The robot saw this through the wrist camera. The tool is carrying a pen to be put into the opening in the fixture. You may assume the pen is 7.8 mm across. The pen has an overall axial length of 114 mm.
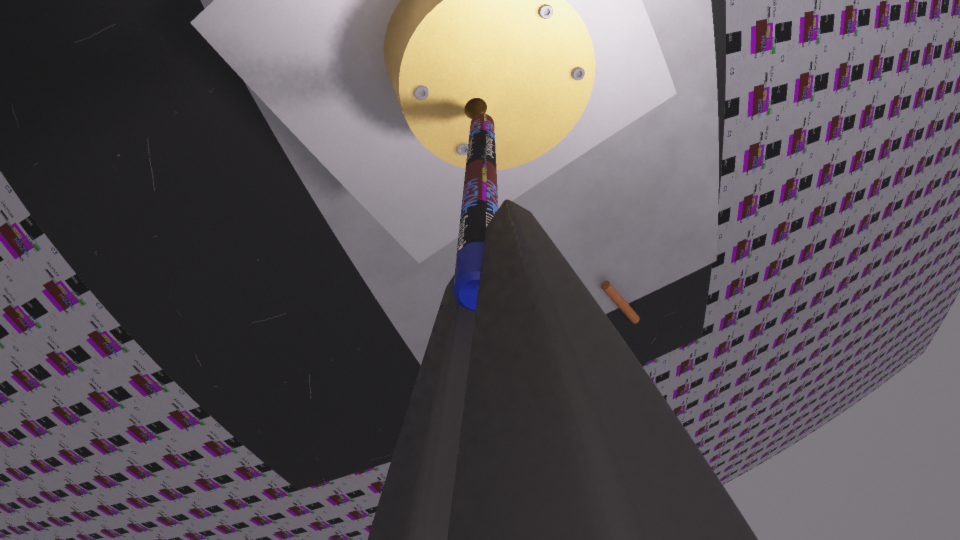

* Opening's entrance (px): (475, 108)
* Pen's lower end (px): (482, 112)
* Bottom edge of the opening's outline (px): (475, 119)
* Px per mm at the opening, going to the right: 2.7
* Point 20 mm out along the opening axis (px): (492, 130)
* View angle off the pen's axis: 14°
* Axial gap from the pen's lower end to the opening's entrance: 1.2 mm
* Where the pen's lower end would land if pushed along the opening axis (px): (481, 111)
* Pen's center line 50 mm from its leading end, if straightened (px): (532, 179)
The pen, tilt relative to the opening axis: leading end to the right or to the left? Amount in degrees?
Right, 16°
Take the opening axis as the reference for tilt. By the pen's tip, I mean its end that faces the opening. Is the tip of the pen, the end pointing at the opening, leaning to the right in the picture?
Yes
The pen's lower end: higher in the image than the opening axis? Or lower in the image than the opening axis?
Lower
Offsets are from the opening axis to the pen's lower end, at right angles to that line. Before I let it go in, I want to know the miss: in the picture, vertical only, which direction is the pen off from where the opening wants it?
Down
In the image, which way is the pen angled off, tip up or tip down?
Tip down
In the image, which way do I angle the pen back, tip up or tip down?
Tip up
